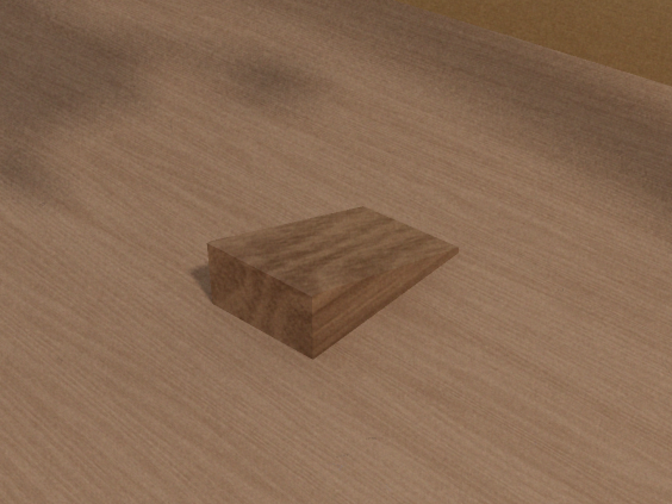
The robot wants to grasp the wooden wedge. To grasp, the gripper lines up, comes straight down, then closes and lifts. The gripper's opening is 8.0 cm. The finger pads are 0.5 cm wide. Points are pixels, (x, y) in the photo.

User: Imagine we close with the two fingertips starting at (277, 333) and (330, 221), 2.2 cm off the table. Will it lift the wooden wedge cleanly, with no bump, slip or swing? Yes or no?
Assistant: No
